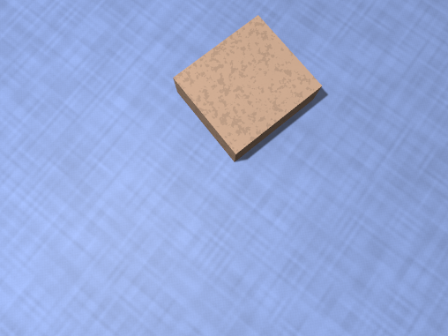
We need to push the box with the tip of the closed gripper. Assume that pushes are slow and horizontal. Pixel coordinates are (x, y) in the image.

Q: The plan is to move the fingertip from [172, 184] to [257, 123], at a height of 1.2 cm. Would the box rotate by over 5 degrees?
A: Yes.
